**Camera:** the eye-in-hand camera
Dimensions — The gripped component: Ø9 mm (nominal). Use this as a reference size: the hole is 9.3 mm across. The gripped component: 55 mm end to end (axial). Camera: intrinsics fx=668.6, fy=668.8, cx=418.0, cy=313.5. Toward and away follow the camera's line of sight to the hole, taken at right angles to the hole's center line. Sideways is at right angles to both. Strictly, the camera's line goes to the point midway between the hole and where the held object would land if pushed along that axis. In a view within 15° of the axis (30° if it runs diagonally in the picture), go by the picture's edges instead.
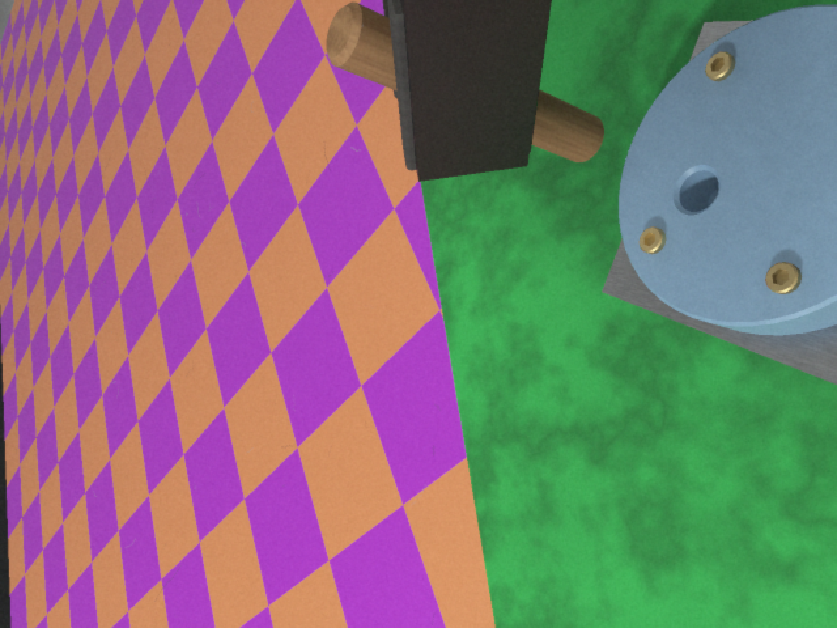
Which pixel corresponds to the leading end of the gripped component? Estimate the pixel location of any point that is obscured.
[587, 140]
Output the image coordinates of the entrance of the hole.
[696, 190]
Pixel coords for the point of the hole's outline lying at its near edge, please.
[712, 197]
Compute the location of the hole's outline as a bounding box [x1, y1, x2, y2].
[676, 169, 716, 210]
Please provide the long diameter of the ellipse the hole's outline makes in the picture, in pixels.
46
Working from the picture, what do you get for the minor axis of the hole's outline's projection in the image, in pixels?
35
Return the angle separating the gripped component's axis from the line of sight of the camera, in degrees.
43.5
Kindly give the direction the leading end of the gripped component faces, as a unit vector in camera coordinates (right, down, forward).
[0.79, 0.12, 0.60]
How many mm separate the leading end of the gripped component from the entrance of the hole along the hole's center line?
34.7 mm
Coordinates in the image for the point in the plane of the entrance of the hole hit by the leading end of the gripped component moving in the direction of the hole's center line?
[689, 189]
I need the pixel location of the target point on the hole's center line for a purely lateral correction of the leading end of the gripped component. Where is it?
[593, 140]
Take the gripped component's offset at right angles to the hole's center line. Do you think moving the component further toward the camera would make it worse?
No
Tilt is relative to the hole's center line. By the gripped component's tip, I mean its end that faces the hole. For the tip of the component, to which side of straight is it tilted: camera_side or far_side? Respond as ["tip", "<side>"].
["tip", "far_side"]
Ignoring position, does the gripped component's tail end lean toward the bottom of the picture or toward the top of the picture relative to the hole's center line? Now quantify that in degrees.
1.4 degrees down
